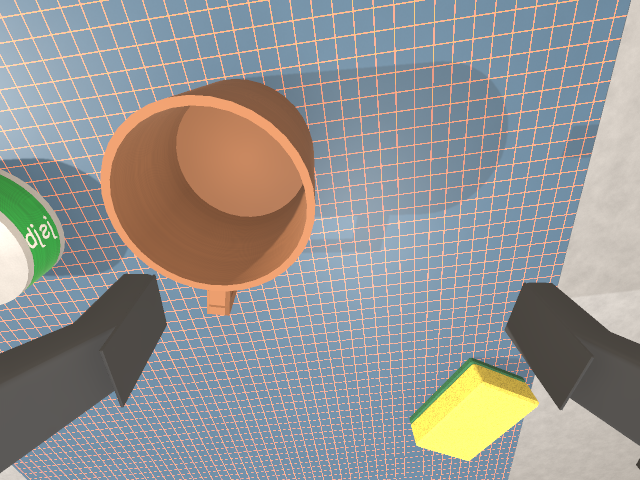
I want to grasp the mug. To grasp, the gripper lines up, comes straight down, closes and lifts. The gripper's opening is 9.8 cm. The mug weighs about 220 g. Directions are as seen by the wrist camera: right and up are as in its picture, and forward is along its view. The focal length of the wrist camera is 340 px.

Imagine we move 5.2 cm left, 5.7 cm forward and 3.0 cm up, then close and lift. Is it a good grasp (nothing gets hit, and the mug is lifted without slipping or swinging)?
Yes
